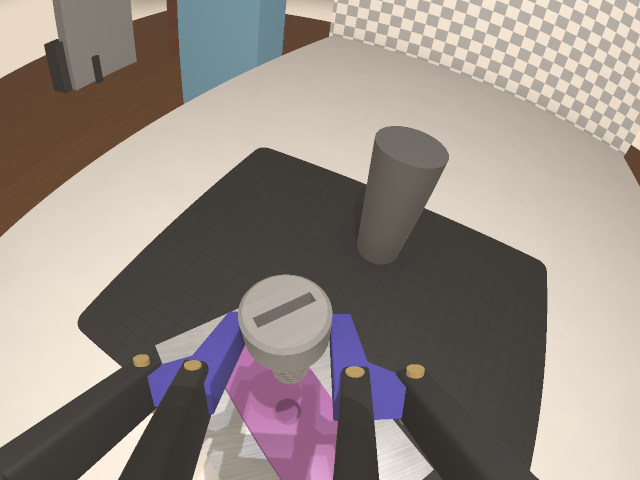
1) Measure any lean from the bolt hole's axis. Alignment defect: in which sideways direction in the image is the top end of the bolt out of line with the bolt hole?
Left
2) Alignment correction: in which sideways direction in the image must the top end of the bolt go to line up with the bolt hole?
Right
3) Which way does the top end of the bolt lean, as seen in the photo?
Left
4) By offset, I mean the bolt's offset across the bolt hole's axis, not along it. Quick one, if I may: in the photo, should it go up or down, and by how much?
Up, 2.6 mm
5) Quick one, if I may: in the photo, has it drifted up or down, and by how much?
Down, 2.6 mm
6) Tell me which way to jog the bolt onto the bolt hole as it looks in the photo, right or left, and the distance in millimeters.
Right, 2.0 millimeters
